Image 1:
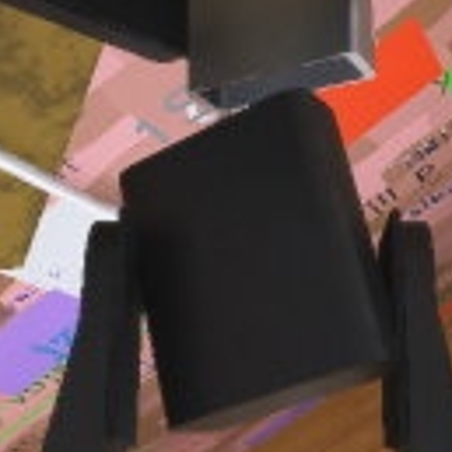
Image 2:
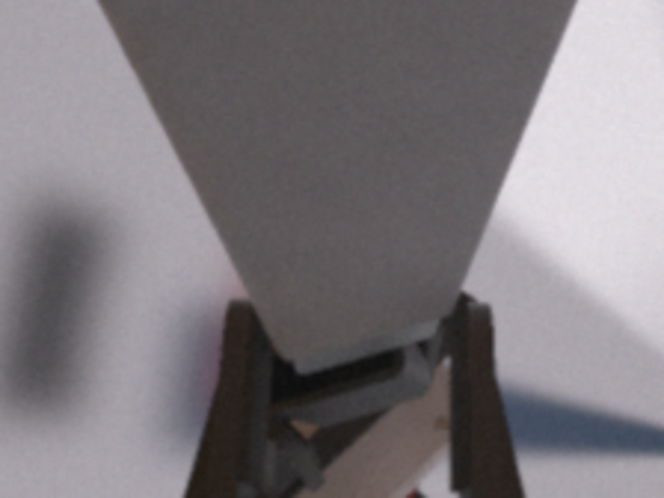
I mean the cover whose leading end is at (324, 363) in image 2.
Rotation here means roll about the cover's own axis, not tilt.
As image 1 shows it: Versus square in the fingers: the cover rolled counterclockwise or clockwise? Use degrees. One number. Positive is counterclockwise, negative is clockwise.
28
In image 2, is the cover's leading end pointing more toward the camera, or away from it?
Toward
